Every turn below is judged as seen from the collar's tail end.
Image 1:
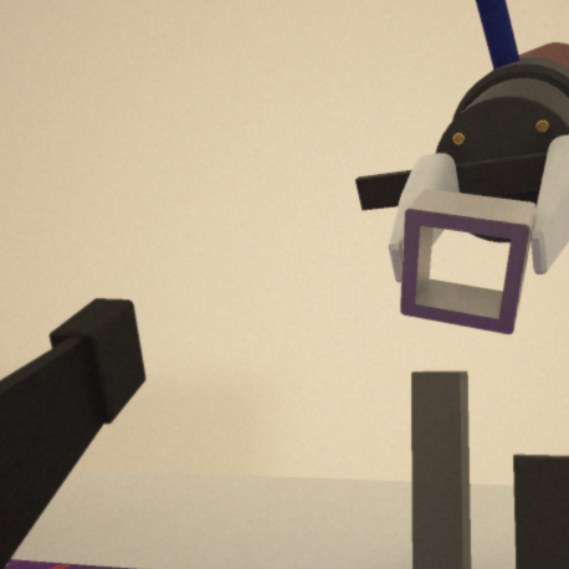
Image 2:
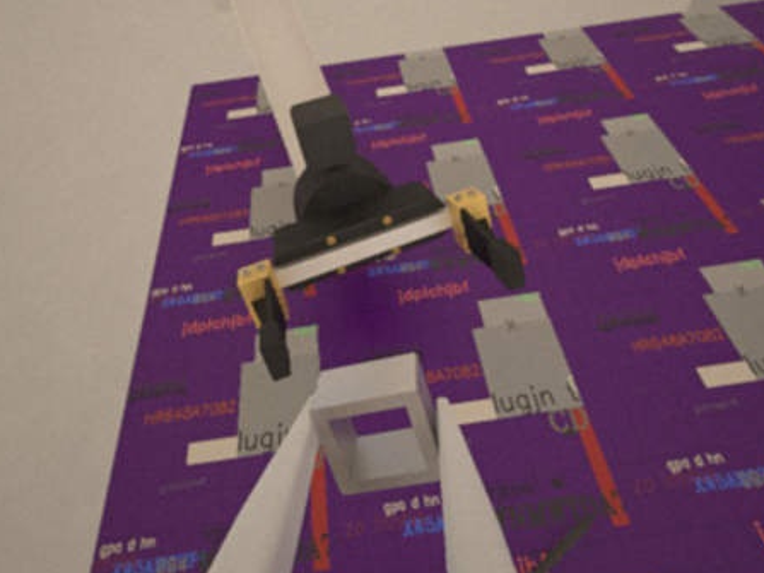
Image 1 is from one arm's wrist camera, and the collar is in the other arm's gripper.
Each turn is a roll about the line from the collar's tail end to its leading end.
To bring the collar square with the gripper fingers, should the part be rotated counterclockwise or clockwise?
clockwise
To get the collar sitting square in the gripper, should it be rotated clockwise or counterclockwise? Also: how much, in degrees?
14 degrees clockwise
